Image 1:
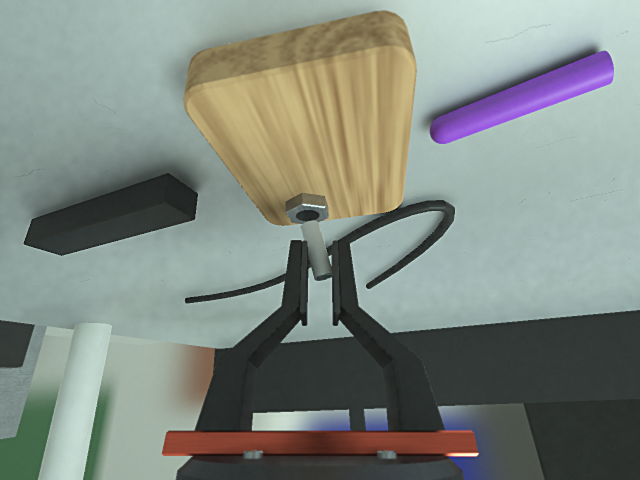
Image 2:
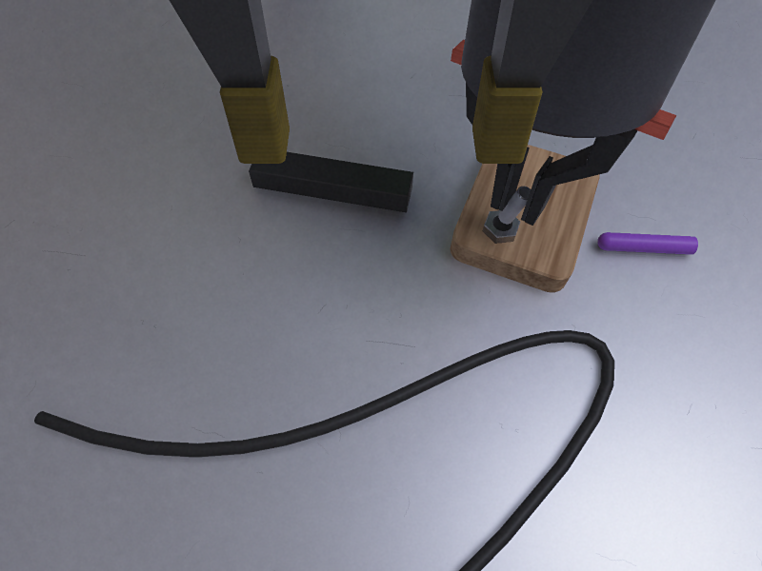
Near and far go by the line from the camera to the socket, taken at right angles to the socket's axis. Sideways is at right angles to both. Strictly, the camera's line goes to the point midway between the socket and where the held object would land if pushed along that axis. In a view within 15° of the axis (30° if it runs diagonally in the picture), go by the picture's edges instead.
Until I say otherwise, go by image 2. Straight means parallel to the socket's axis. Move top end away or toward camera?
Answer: away
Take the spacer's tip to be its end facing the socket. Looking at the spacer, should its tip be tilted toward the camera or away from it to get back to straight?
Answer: toward
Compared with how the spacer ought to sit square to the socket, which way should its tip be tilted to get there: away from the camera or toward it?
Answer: Toward it
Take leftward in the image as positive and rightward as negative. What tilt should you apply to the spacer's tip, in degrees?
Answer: -12°
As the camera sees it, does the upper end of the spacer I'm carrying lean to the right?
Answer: Yes
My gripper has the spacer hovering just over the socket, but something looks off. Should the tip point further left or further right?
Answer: Further right.
